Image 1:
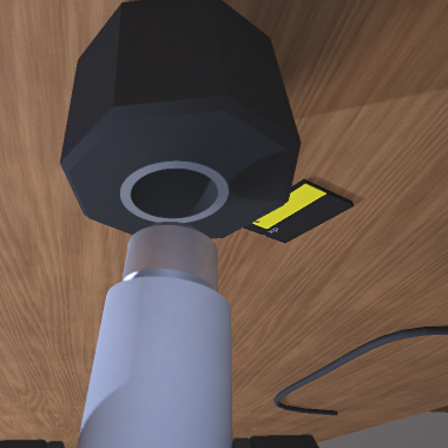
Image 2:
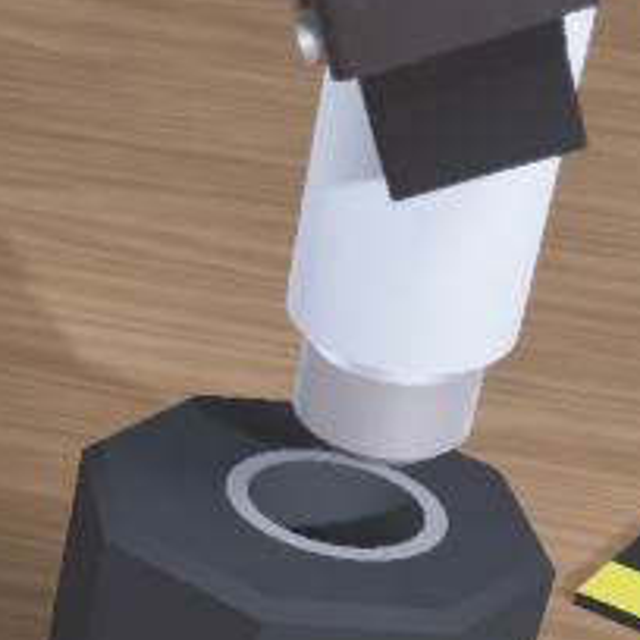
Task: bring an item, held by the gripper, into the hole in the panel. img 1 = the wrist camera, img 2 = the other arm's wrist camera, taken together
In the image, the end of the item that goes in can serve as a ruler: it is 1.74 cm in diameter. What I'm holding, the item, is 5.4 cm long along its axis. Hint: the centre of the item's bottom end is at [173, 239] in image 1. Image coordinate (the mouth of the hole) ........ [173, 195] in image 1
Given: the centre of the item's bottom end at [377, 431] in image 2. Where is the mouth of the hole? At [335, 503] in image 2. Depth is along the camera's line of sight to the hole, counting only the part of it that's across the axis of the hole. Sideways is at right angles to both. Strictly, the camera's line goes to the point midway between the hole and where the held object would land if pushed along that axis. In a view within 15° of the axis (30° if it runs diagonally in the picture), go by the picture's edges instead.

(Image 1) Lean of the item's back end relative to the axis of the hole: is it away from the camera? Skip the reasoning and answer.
no
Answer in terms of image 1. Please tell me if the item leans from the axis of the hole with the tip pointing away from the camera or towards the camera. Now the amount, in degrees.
away, 4°
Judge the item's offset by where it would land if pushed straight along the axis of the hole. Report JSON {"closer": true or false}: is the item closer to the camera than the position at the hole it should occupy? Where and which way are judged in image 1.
{"closer": false}
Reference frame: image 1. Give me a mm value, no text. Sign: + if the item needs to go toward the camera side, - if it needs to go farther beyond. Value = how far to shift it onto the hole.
2.3
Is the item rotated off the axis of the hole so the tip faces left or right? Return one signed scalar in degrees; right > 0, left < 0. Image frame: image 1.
6
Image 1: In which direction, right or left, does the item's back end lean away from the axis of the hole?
left
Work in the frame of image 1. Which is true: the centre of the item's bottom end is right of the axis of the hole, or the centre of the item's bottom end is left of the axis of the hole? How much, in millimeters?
left, 0.4 mm
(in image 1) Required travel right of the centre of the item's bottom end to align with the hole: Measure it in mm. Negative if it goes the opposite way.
0.4
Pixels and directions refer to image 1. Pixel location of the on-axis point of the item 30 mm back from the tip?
[158, 407]
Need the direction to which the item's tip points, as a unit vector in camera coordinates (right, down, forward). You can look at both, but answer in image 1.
[0.13, -0.74, 0.66]
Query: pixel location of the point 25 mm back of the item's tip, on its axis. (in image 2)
[421, 215]
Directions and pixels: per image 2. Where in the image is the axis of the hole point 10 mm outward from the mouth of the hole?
[356, 418]
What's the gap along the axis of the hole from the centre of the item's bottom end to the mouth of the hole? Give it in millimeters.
9.0 mm
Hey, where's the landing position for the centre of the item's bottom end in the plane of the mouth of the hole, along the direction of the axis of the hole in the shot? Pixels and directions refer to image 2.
[358, 507]
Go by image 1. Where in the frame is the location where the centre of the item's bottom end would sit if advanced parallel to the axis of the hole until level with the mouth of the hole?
[172, 201]
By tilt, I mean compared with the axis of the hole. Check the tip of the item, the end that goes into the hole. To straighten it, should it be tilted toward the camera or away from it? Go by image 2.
Toward the camera
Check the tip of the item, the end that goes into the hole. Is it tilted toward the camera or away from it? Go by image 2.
Away from it
